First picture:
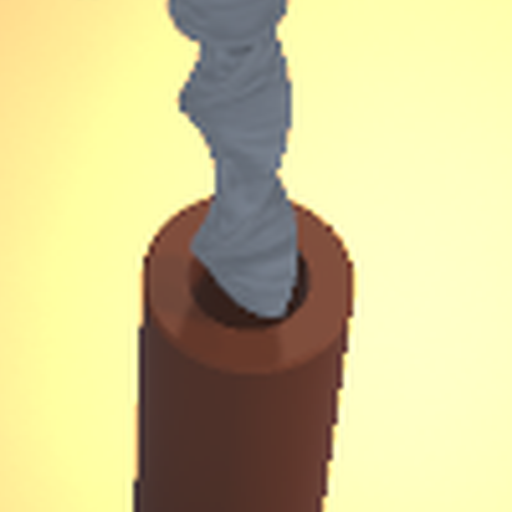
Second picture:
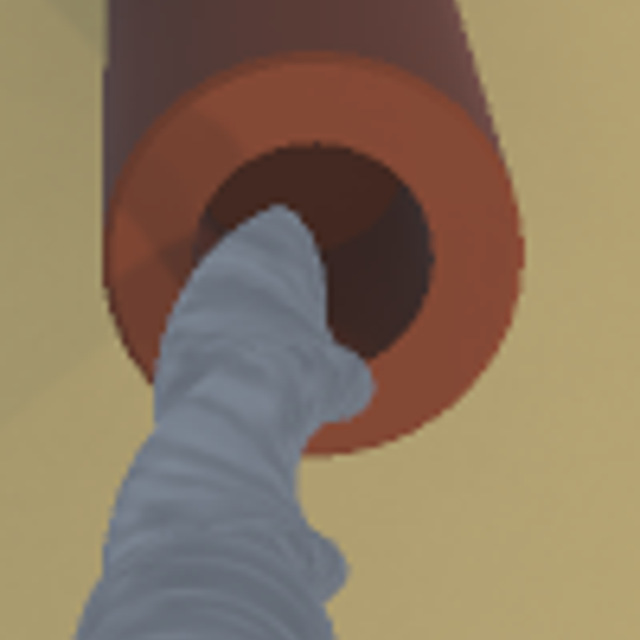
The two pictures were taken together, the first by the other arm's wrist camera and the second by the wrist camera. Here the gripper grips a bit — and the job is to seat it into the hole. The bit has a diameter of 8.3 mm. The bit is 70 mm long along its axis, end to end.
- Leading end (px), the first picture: (246, 280)
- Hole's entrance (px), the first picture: (248, 277)
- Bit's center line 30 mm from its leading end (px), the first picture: (232, 71)
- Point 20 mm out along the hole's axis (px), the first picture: (261, 133)
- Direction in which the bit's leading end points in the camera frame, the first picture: [0.06, 0.55, 0.83]
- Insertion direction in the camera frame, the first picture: [-0.02, 0.59, 0.81]
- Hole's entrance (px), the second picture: (313, 259)
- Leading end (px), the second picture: (280, 305)
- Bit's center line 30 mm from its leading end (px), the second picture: (226, 558)
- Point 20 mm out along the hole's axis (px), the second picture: (335, 416)
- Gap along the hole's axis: 2.5 mm
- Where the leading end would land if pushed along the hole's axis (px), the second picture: (278, 288)
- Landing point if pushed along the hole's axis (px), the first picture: (245, 297)
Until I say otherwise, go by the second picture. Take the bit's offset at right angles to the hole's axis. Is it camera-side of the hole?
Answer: No.
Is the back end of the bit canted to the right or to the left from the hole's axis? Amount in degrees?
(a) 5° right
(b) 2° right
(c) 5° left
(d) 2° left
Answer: c
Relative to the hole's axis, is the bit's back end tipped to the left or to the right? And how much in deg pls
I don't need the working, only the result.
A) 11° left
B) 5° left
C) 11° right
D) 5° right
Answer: B
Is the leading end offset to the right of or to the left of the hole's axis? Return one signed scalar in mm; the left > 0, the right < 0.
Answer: 1.5
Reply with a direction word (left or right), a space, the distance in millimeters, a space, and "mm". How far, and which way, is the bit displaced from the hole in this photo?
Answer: left 1.5 mm
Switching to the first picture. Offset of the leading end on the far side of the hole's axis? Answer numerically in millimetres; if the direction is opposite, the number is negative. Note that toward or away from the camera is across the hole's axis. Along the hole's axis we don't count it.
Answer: -1.8
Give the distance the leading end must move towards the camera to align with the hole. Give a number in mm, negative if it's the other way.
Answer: -1.8
